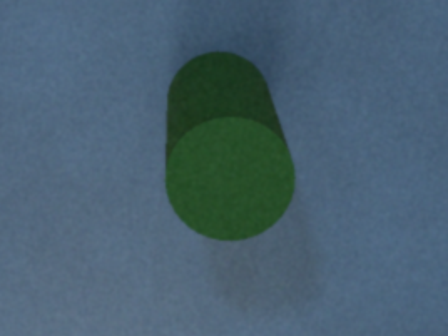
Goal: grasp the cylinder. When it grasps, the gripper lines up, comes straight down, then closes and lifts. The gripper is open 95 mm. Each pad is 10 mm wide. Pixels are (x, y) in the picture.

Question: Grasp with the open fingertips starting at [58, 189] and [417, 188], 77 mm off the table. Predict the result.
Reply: The fingers miss it, and close on air.
